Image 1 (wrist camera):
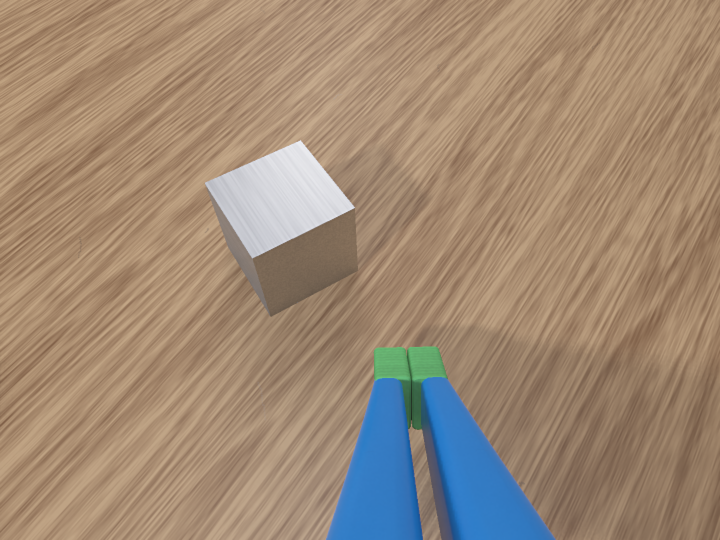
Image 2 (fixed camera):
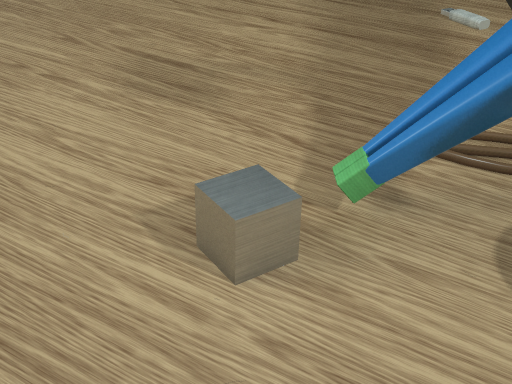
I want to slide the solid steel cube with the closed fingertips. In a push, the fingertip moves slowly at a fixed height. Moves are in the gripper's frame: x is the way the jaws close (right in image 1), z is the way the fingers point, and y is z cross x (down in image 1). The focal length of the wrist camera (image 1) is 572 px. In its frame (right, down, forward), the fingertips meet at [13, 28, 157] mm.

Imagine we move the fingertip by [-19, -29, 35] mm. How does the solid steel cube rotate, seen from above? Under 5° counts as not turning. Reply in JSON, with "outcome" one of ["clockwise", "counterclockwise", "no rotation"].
{"outcome": "counterclockwise"}
